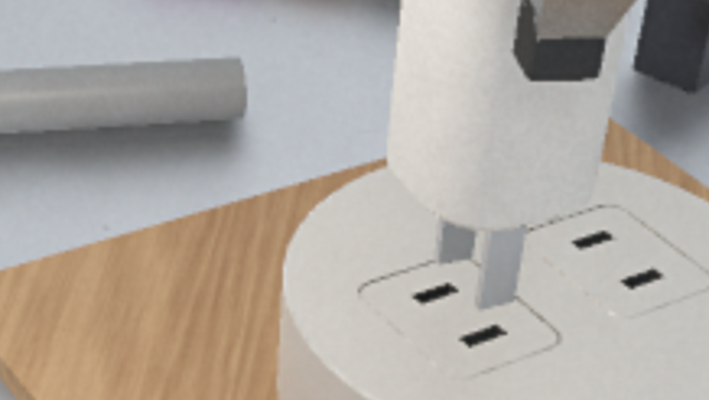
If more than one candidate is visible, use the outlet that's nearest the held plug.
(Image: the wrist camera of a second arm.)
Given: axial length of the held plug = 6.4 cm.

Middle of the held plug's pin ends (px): (473, 282)
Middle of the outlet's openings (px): (458, 314)
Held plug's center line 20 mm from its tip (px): (489, 170)
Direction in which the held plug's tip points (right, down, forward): [-0.07, 0.73, 0.68]
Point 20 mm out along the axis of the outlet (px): (474, 205)
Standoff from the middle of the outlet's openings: 5.8 mm
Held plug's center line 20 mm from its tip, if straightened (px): (490, 170)
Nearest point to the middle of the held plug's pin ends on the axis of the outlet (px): (463, 283)
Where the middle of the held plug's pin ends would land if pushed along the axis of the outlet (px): (468, 313)

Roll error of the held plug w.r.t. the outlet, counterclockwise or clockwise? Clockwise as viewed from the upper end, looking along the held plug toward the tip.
Clockwise

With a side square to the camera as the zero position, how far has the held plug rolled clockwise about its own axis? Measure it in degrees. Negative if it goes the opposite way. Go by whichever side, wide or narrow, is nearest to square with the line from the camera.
-35

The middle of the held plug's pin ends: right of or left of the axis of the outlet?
Right

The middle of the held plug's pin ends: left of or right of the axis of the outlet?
Right
